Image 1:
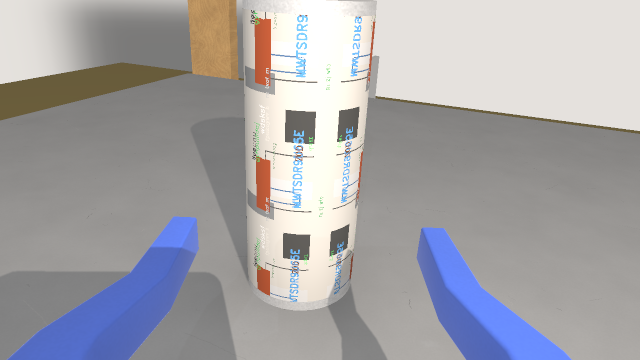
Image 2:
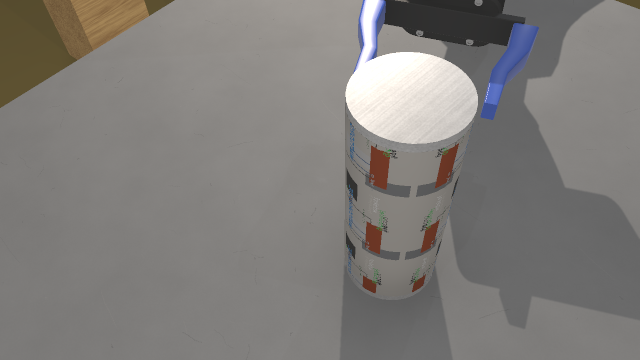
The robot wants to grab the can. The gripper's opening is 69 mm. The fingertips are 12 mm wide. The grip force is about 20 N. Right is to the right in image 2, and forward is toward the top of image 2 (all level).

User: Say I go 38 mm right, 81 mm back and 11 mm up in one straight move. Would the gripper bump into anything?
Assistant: Yes
